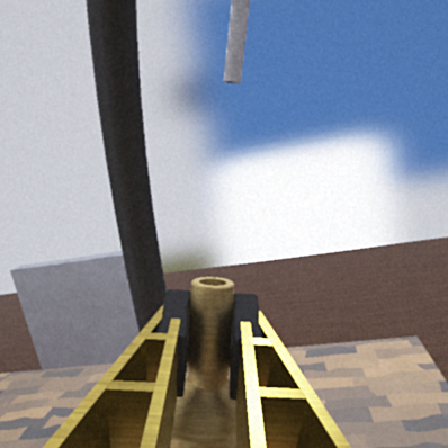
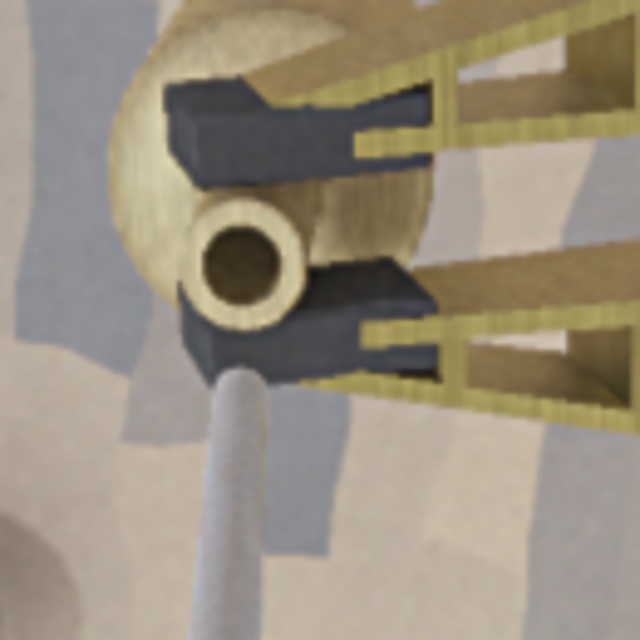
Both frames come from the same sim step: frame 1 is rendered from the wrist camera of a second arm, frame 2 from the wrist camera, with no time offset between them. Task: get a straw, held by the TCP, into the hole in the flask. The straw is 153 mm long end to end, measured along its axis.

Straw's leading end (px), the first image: [232, 82]
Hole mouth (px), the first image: [213, 282]
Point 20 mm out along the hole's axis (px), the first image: [216, 213]
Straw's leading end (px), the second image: [241, 395]
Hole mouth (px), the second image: [241, 265]
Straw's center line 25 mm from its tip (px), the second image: [235, 473]
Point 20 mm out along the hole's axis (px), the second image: [225, 316]
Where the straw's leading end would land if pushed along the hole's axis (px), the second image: [282, 243]
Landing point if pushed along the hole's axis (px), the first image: [219, 286]
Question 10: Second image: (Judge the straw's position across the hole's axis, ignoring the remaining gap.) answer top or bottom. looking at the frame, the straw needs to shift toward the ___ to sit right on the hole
bottom
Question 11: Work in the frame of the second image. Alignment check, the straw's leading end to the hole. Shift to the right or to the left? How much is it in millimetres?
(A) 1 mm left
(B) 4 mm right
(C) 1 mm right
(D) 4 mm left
D
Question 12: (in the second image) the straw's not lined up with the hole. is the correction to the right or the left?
to the left
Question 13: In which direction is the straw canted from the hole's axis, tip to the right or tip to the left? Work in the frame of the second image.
Left
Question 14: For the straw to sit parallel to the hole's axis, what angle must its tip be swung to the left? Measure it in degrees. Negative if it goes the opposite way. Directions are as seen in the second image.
-3.5
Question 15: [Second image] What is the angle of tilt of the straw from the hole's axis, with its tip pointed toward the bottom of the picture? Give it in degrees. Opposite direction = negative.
+3.0
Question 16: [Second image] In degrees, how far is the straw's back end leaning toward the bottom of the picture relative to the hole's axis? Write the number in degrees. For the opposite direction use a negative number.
-3.0
